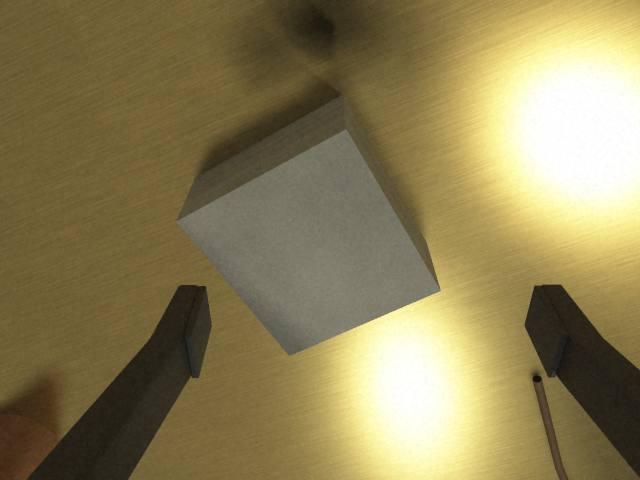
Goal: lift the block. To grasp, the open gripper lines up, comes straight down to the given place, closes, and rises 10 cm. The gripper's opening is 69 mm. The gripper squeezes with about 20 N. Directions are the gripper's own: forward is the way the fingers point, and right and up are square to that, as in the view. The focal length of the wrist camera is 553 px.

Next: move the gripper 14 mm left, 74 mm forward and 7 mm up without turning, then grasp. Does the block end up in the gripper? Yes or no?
No

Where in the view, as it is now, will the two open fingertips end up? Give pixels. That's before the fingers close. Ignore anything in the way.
(203, 143) and (417, 142)

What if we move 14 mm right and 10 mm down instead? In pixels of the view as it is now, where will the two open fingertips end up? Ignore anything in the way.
(278, 339) and (583, 339)

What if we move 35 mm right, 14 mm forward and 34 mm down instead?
(363, 371) and (618, 371)

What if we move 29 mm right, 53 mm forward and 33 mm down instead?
(336, 279) and (545, 279)

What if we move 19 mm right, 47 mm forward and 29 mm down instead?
(305, 282) and (523, 281)

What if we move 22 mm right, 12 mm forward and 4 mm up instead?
(309, 258) and (609, 258)

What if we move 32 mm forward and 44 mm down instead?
(243, 350) and (466, 350)
